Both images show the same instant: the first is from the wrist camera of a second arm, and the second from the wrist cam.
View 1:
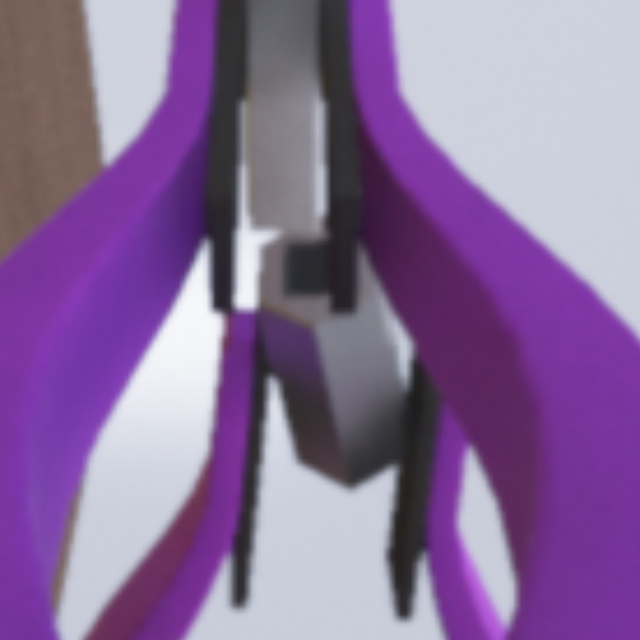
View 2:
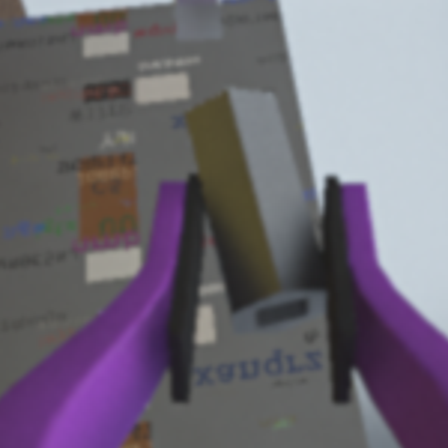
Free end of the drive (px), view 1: (282, 210)
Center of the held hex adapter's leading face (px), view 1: (317, 267)
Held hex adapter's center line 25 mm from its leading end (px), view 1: (347, 410)
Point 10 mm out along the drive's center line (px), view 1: (282, 295)
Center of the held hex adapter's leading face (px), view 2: (230, 115)
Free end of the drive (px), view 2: (198, 22)
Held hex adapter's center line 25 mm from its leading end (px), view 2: (274, 281)
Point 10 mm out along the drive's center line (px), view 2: (202, 71)
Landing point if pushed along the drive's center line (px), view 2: (224, 55)
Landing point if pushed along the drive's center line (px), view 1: (318, 167)
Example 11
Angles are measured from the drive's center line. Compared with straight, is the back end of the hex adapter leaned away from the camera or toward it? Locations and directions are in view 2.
Away from the camera
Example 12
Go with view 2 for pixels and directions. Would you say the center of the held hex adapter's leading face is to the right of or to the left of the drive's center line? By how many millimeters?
Right, 3.2 mm
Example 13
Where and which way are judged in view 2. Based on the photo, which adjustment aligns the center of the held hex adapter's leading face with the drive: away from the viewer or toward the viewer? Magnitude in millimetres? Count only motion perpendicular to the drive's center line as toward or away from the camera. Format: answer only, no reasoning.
Toward, 6.4 mm
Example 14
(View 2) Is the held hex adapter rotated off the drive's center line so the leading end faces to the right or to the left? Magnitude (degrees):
Left, 8°
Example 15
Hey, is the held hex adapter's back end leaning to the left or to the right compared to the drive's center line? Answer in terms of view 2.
Right
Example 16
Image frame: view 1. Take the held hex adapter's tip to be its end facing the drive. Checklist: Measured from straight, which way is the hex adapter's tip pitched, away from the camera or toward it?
The tip is pitched 12° toward the camera.
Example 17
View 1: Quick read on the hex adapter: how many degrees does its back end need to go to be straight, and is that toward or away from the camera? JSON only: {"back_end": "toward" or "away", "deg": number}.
{"back_end": "toward", "deg": 12}
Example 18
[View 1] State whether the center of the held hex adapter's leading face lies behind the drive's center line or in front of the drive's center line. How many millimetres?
Behind, 6.4 mm
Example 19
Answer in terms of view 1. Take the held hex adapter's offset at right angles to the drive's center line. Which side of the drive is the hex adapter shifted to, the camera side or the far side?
The far side, 6.4 mm.
